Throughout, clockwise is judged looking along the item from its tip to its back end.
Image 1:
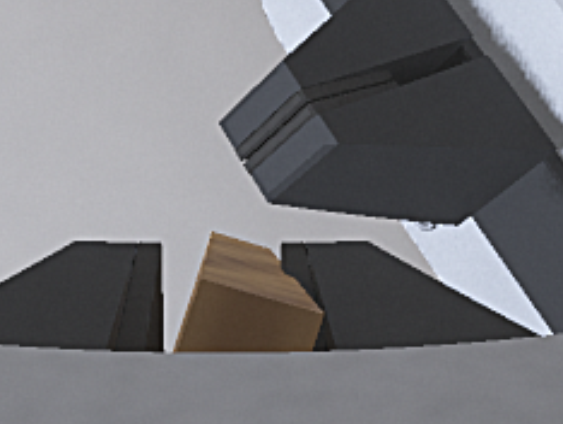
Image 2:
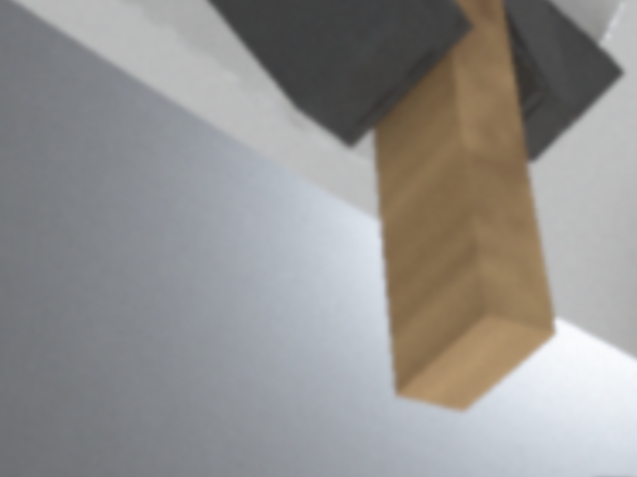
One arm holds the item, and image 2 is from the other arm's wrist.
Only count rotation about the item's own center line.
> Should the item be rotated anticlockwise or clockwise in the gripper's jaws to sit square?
clockwise

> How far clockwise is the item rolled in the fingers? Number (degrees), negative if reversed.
-17
